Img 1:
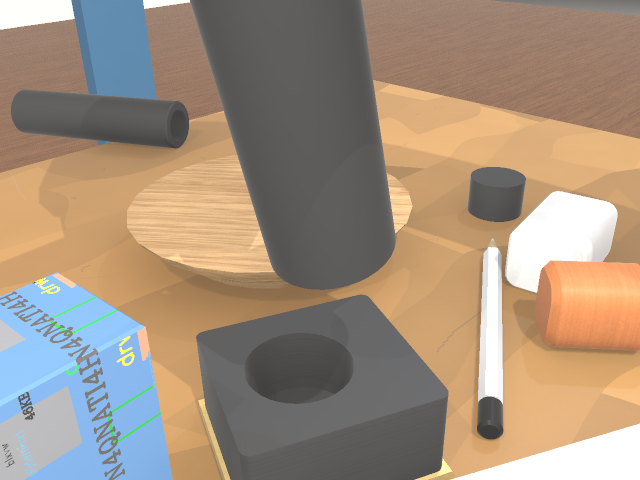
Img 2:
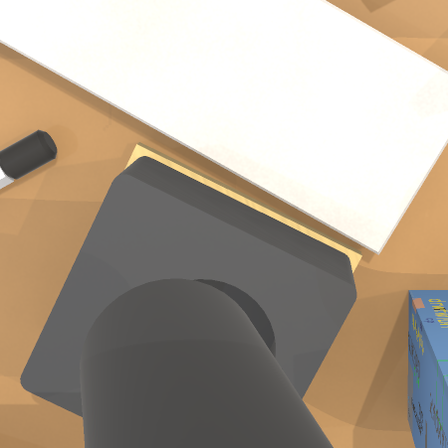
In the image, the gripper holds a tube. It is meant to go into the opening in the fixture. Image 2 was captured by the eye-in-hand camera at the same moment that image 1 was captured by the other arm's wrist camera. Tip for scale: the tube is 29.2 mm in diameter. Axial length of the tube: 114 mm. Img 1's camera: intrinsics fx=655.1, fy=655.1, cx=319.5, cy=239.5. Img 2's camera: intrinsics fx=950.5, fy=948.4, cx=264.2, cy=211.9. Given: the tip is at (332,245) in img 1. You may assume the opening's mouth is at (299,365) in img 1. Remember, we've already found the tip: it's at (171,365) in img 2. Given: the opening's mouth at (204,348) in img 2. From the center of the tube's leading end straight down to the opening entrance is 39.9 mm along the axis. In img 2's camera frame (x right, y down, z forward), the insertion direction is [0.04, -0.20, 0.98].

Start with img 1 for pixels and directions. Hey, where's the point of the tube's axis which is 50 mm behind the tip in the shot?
(284,35)
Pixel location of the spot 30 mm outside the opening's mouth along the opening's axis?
(294,268)
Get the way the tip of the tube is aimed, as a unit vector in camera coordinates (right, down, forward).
[0.18, 0.77, 0.62]
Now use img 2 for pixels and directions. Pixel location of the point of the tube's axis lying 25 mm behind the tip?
(193,429)
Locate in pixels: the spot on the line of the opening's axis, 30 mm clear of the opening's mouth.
(187,406)
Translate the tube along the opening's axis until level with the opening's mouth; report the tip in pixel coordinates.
(197,295)
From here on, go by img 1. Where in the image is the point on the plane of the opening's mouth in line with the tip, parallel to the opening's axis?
(333,381)
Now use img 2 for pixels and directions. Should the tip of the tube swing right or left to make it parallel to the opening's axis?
Right
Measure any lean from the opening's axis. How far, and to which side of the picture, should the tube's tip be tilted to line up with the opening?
14° to the right
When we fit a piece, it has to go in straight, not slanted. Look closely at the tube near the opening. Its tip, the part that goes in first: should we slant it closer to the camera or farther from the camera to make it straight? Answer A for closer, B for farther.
A
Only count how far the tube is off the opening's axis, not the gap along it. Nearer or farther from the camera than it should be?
nearer
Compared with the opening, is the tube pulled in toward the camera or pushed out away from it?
Pulled in
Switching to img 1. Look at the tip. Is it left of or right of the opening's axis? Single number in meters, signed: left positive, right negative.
-0.0089
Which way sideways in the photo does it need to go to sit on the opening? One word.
left
